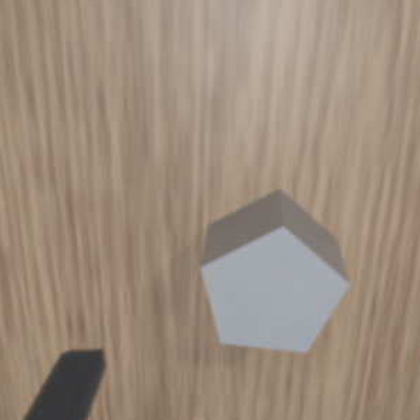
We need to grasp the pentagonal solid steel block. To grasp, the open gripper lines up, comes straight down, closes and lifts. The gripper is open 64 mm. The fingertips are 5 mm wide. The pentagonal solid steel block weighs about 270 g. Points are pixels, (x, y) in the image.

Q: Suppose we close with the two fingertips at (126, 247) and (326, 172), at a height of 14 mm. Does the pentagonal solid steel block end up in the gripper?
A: No
